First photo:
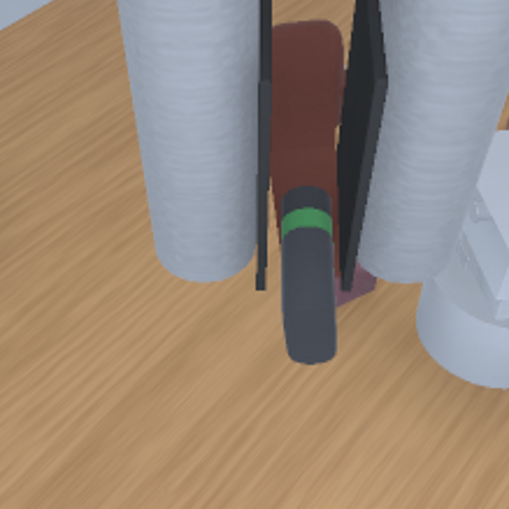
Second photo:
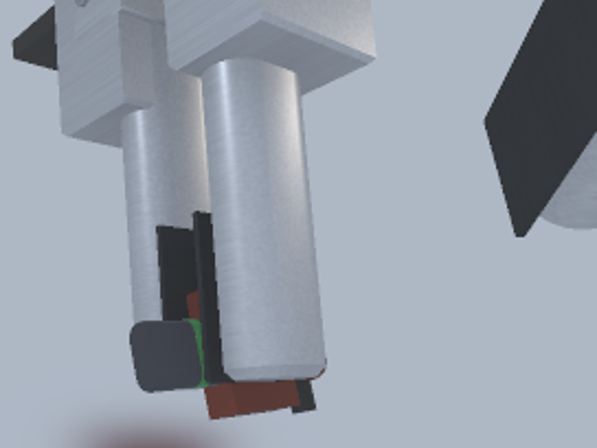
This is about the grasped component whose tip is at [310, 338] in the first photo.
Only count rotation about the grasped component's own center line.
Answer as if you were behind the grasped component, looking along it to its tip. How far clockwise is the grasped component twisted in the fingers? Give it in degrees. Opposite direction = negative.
7
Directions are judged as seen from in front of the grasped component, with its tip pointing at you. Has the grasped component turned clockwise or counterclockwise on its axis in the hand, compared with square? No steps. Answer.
Counterclockwise
